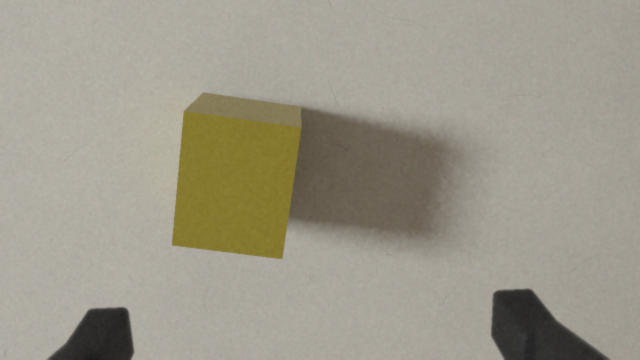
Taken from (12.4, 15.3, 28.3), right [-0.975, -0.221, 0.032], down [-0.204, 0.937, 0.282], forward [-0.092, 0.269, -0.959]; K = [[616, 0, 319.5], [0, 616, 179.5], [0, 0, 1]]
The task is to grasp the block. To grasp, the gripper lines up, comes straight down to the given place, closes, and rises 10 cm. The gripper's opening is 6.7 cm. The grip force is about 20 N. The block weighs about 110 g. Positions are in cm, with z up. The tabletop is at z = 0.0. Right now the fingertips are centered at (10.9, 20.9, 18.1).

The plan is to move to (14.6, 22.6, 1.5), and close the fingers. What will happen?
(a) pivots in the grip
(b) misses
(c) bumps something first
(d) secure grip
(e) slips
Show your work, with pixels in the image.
Open fingertips: (141, 155) and (291, 149)
Their height above the table: 1.5 cm
Way in: a finger hits the block at (297, 157).
Answer: c
